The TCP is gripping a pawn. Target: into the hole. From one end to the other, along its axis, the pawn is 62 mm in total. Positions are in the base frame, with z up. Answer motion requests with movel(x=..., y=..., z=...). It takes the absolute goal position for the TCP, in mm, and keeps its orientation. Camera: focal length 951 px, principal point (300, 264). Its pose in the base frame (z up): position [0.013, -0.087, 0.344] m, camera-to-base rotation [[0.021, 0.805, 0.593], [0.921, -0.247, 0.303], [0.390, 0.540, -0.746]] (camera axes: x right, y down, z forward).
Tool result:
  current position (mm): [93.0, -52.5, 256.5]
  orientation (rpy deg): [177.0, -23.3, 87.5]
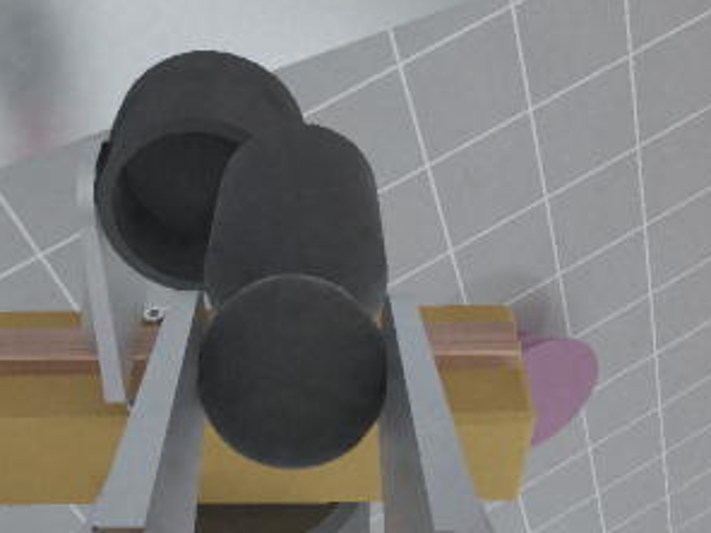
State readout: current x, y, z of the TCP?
[93.0, -52.5, 256.5]
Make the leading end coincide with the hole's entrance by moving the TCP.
movel(x=97.1, y=-67.7, z=247.6)
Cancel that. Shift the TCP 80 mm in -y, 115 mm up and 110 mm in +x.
movel(x=203.0, y=-132.5, z=371.5)
